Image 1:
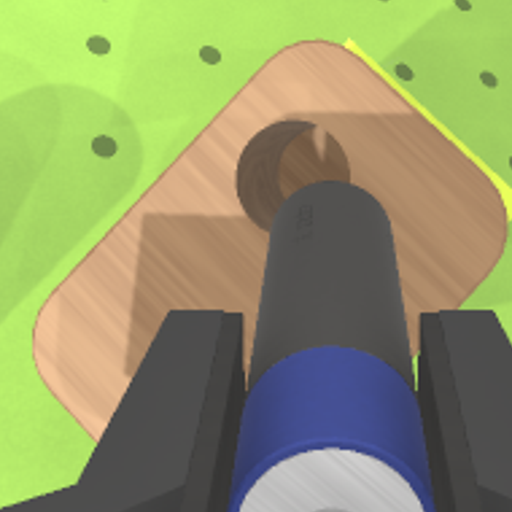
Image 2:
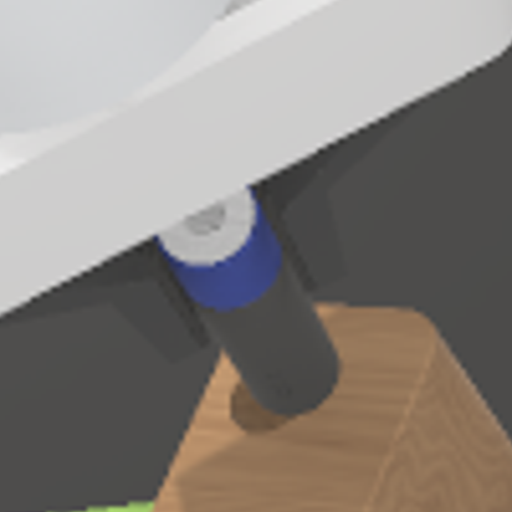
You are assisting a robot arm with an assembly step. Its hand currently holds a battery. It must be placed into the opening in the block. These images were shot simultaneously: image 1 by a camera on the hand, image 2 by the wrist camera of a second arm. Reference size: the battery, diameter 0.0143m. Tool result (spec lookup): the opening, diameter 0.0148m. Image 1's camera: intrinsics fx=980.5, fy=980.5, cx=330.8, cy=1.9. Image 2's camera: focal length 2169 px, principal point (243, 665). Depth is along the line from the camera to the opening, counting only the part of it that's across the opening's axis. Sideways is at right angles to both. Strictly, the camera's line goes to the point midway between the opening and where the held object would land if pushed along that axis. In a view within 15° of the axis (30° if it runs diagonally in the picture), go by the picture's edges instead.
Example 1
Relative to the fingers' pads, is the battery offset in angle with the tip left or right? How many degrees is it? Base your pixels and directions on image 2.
0°
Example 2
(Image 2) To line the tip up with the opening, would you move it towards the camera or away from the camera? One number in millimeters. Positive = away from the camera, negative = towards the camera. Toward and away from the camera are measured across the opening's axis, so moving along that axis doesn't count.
+8
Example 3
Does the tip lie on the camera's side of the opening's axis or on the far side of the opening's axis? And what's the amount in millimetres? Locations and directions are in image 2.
Camera's side, 8 mm
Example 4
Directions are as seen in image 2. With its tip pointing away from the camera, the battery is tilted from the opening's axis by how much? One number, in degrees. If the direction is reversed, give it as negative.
+19
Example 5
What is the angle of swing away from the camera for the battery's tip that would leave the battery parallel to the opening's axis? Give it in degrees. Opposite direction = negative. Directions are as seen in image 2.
-19
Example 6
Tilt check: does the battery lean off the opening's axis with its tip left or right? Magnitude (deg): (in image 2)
Left, 4°
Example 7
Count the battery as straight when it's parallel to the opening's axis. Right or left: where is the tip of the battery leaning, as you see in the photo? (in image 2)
left
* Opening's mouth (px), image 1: (292, 178)
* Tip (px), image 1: (331, 237)
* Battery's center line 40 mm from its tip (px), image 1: (331, 446)
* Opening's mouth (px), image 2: (271, 392)
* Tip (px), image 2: (294, 372)
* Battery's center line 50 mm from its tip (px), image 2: (205, 218)
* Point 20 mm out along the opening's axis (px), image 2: (210, 316)
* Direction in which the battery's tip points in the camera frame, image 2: [0.25, 0.27, 0.93]
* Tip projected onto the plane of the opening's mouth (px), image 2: (316, 400)
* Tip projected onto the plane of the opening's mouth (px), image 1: (338, 232)
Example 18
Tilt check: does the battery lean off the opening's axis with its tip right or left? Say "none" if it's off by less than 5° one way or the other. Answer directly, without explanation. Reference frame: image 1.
Left
